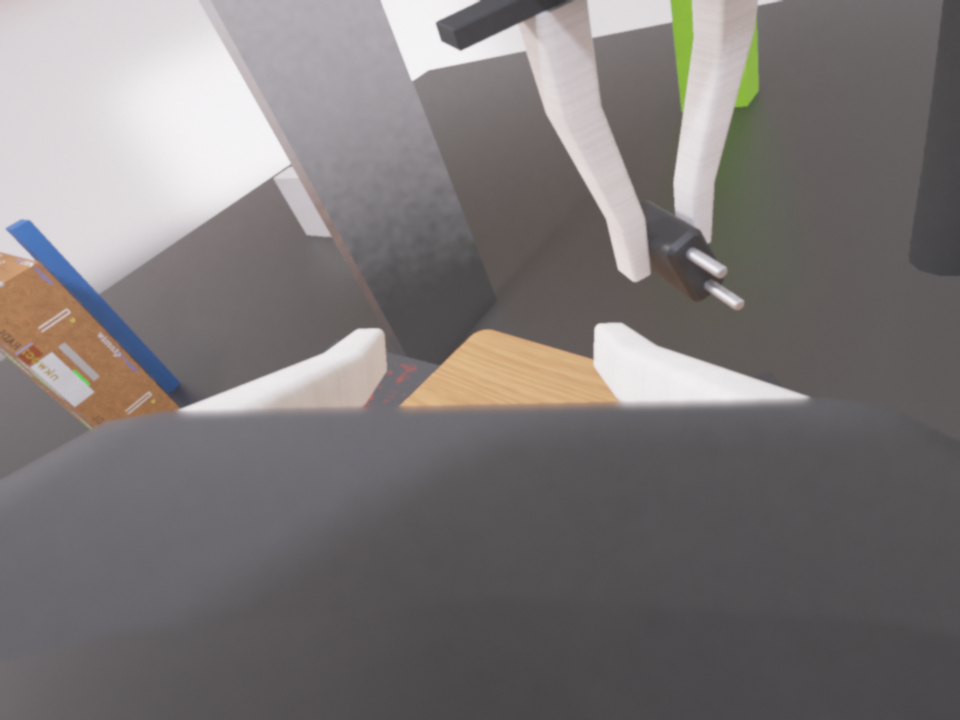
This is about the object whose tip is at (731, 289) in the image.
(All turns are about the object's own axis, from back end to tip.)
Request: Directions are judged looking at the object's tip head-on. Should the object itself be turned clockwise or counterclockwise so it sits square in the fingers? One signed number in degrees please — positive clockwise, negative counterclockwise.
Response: 18.5
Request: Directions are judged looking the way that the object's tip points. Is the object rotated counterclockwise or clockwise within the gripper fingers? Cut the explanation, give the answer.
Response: Clockwise
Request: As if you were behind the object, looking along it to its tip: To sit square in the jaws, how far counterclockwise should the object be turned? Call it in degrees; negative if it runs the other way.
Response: 18.5
